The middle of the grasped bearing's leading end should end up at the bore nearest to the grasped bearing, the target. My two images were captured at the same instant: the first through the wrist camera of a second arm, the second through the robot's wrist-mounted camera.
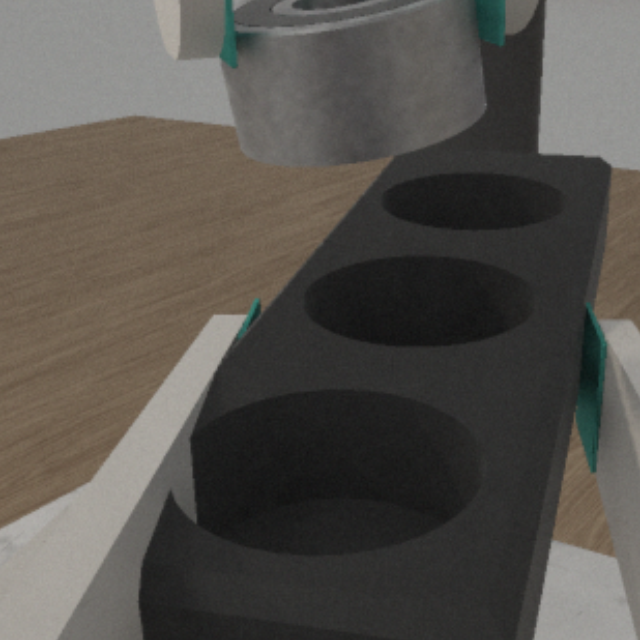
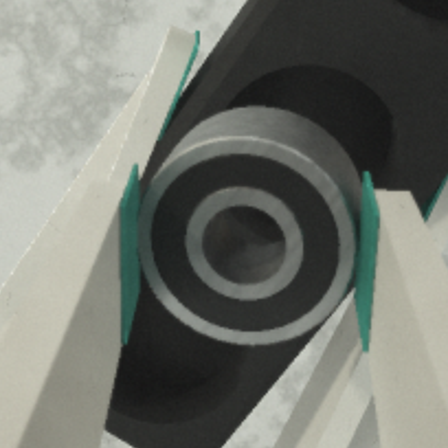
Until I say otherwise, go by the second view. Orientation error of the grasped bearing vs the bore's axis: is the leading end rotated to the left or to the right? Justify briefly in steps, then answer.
Leading end at (260, 208)
10 mm back along its center line: (248, 236)
If it were straight, that would be at (260, 237)
The difference has a component of 12.2 px to the left
At about 8.23 px/mm, that's 12.2 / 8.23 = 1.5 mm
Its rear end leans asin(1.5 / 10) = 9° that way, so its leading end points to the right
So: Right
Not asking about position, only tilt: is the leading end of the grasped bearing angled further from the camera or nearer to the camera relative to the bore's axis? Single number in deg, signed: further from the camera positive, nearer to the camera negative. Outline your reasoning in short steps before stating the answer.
Leading end at (260, 208)
10 mm back along its center line: (248, 236)
If it were straight, that would be at (260, 237)
The difference has a component of 1.0 px nearer to the camera
At about 7.65 px/mm, that's 1.0 / 7.65 = 0.1 mm
Its rear end leans asin(0.1 / 10) = 1° that way, so its leading end points further from the camera
So: +1
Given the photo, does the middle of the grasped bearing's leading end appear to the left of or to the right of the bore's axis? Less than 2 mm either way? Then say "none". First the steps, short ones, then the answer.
Leading end at (260, 208), bore at (305, 159)
Gap along the axis ≈ 21.4 mm
Pushed straight in, it lands at (261, 156)
Its miss has a component of 44.2 px to the left
Scale that way ≈ 6.85 px/mm
Offset = 44.2 / 6.85 = 6.5 mm
So: Left
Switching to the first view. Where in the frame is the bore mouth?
(419, 297)
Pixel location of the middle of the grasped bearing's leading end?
(362, 121)
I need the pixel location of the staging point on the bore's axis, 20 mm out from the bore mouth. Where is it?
(418, 129)
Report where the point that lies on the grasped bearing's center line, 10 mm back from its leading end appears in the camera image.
(345, 27)
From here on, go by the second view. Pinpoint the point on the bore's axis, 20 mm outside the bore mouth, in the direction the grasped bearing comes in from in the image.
(310, 207)
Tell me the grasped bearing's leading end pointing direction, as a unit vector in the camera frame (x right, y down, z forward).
[0.18, -0.41, 0.89]
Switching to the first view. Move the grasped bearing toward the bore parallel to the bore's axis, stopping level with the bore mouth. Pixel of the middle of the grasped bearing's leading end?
(367, 304)
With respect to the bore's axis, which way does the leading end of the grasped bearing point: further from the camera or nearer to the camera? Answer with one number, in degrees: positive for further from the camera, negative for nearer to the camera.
+3
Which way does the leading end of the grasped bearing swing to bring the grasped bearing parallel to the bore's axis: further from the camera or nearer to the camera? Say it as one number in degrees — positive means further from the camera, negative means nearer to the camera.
-3
